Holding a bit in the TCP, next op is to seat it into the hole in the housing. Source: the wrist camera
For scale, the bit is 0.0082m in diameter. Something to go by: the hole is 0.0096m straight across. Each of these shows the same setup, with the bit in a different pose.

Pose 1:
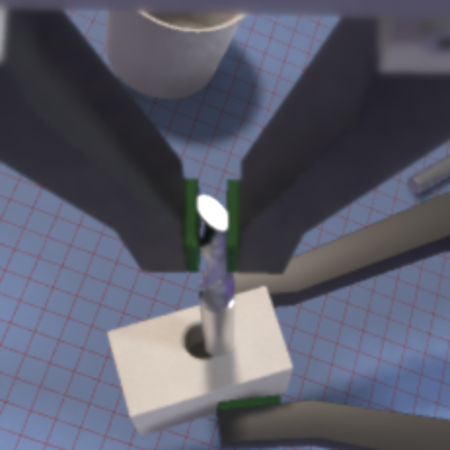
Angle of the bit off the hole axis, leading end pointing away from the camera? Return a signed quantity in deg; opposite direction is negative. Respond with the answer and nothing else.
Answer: -4.0

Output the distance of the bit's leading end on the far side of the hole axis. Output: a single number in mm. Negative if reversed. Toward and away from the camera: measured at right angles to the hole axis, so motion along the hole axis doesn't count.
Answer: -1

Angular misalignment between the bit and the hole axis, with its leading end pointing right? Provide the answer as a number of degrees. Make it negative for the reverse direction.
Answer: -0.4

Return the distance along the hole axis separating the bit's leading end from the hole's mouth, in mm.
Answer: 0 mm

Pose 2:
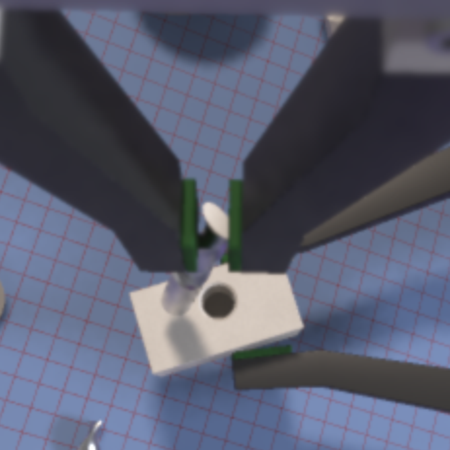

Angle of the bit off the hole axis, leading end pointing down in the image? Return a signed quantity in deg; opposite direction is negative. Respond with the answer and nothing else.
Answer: +5.6

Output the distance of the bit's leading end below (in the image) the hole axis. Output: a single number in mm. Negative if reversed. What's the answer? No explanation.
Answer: +1

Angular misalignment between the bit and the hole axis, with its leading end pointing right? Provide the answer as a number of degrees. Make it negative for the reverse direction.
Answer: -9.6

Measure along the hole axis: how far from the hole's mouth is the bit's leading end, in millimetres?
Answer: Hard to tell from nearly end-on: roughly 6 to 32 mm. A side view would help.

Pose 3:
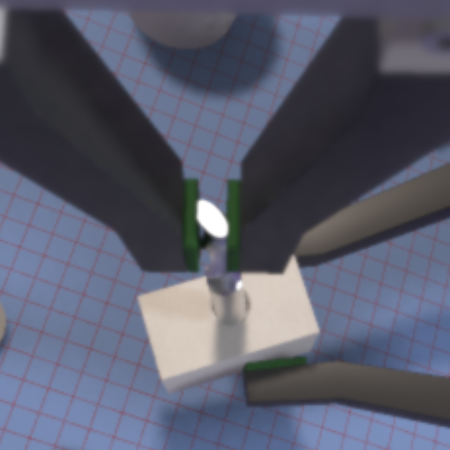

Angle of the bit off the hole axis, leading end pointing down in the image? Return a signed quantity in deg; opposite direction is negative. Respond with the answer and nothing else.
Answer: +1.4

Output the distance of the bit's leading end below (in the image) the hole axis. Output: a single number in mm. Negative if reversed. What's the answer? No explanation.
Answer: +2

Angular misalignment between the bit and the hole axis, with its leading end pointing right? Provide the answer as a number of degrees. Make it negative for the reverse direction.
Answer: +2.8

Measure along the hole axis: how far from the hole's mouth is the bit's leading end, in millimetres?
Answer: Hard to tell from nearly end-on: roughly 0 to 19 mm. A side view would help.
